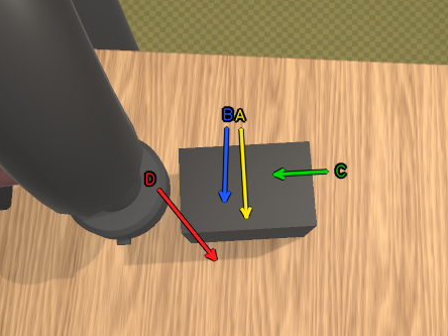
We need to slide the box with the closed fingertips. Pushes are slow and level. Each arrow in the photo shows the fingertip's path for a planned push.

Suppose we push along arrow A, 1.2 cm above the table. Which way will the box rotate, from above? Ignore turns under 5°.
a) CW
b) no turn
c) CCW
b
